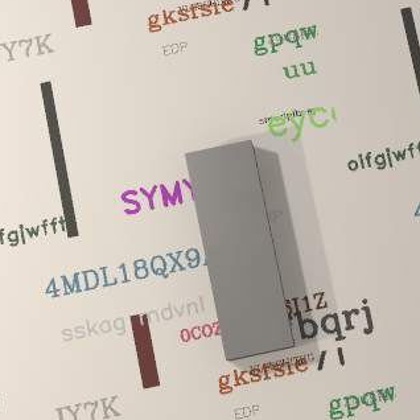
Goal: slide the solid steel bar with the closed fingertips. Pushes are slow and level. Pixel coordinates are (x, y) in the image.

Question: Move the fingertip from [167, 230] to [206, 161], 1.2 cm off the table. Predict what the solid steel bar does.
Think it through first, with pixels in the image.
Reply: In the image, it goes mostly up.
The center of mass is at [240, 250].
The push's line passes left of the center of mass.
Pushing up, left of the center of mass, turns it clockwise.
Answer: It slides, and turns clockwise by about 15° (seen from above).
